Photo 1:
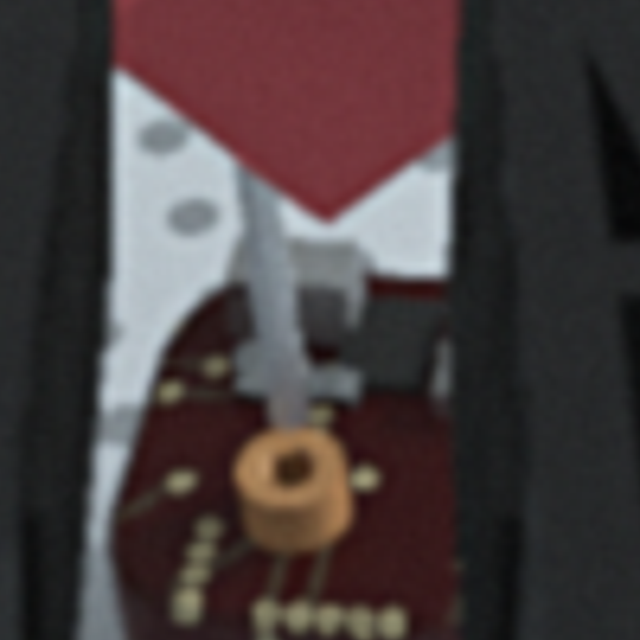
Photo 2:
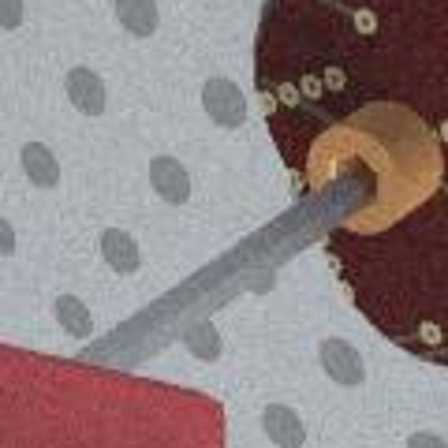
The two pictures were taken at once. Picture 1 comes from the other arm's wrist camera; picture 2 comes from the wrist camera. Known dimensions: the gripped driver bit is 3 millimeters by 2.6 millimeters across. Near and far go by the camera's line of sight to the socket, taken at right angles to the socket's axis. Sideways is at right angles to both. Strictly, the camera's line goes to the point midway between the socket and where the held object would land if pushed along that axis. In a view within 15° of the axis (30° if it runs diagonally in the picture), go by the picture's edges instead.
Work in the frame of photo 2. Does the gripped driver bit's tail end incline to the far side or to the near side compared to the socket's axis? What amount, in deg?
0°
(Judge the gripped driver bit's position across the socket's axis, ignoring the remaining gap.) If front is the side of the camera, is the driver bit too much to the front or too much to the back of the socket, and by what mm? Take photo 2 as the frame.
Too much to the front, 2 mm.
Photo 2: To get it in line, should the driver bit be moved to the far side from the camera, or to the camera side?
To the far side from the camera, 2 mm.
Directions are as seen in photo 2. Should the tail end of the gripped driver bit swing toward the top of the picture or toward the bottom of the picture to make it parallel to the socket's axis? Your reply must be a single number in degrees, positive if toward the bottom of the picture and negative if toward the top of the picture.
0
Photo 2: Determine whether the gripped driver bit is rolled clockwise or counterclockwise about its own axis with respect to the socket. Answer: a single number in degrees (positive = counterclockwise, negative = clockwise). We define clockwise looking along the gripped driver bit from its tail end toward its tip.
10
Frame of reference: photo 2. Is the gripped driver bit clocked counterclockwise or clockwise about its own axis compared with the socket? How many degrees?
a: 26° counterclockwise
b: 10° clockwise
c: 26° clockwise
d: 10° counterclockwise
d
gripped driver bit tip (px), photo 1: (291, 419)
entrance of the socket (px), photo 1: (290, 467)
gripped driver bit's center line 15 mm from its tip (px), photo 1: (268, 263)
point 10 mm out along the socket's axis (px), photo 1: (275, 365)
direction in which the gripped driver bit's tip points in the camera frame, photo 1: [0.06, 0.79, 0.61]
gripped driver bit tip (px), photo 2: (348, 192)
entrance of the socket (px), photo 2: (354, 180)
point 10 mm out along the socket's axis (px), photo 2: (263, 243)
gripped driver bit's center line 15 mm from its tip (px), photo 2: (205, 291)
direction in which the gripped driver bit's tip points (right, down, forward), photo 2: [0.65, -0.45, 0.61]
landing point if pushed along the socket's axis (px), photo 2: (374, 174)
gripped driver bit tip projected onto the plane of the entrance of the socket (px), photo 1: (295, 448)
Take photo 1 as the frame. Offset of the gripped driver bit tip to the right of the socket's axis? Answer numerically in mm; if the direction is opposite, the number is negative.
1
